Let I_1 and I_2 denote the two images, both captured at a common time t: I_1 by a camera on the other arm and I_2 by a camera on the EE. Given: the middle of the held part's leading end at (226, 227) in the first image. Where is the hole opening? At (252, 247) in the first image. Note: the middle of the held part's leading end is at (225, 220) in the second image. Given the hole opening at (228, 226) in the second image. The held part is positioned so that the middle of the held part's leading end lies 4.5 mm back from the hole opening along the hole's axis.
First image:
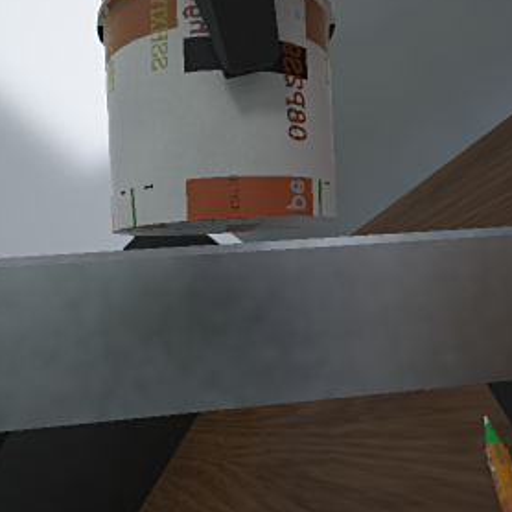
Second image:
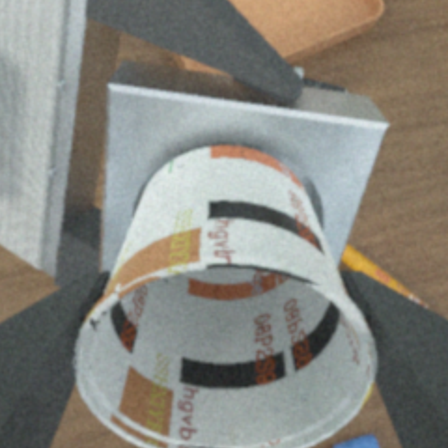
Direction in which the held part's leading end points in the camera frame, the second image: [0.00, -0.45, 0.89]
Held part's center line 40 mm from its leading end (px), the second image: (225, 348)
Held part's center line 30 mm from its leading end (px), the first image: (221, 95)

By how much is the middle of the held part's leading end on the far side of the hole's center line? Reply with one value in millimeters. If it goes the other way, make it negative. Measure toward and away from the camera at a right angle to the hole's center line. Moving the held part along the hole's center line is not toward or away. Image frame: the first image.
-2.1

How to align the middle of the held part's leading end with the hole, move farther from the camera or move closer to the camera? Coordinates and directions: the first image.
Farther
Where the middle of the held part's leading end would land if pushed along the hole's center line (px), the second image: (225, 210)
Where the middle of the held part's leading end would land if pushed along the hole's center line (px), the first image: (227, 249)
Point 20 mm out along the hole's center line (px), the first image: (247, 157)

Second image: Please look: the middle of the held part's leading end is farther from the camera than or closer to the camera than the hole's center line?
Closer

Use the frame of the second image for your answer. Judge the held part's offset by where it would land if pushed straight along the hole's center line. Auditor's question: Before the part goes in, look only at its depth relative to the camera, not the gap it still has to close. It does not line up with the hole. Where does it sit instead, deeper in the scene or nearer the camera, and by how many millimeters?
Nearer the camera, 5.6 mm

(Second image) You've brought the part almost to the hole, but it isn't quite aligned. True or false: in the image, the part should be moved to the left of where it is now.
False

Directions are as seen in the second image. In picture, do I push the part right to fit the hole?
Yes
